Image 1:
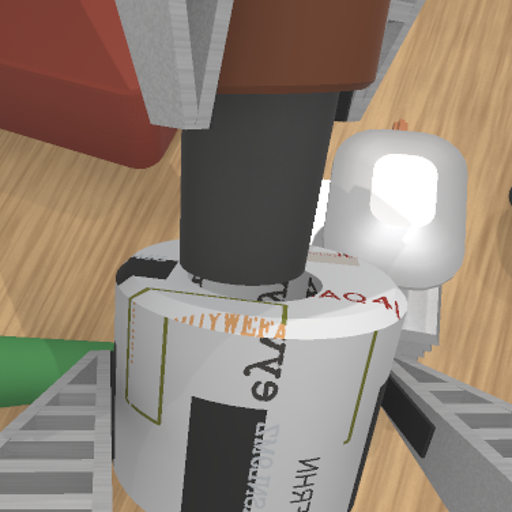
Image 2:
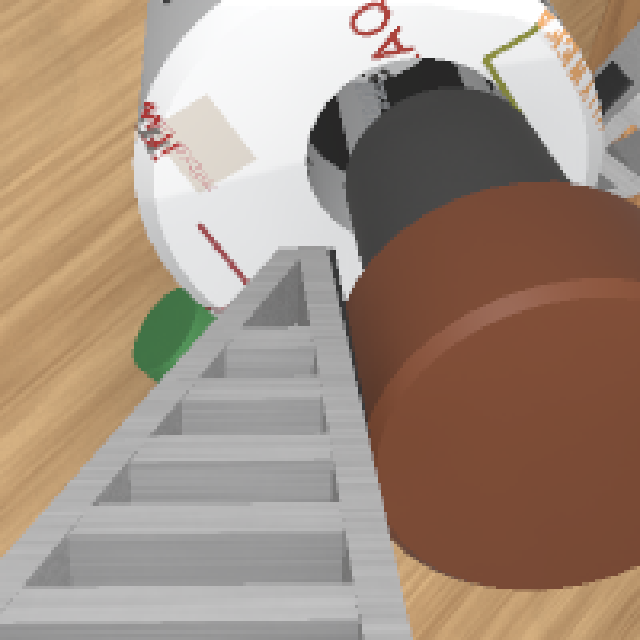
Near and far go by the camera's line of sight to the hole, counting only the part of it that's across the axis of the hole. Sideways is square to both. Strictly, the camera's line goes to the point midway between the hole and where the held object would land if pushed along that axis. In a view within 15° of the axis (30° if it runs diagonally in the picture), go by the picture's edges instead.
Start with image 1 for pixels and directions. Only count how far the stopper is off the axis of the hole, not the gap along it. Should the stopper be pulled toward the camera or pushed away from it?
pushed
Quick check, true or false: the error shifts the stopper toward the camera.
True
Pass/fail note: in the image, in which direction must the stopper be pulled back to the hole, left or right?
Right
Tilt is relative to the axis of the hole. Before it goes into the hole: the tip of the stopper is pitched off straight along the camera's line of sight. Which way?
Away from the lens
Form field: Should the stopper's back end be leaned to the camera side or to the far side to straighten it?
The back end should be leaned 3° to the far side.
